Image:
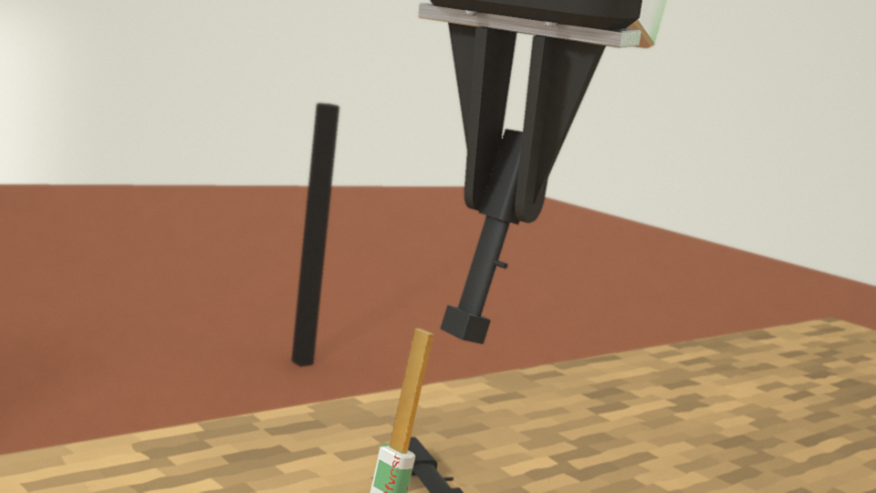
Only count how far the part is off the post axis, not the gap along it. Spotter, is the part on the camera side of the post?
Yes
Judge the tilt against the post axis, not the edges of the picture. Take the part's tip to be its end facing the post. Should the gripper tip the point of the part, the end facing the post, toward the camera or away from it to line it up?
Away from it
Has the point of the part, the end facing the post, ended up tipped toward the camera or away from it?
Toward the camera
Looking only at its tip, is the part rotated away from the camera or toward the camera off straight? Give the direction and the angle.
Toward the camera, 3.7°
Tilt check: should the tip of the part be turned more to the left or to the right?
right
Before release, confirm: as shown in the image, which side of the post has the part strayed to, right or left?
Right
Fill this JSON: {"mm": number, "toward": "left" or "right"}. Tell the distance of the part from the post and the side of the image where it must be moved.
{"mm": 15.8, "toward": "left"}
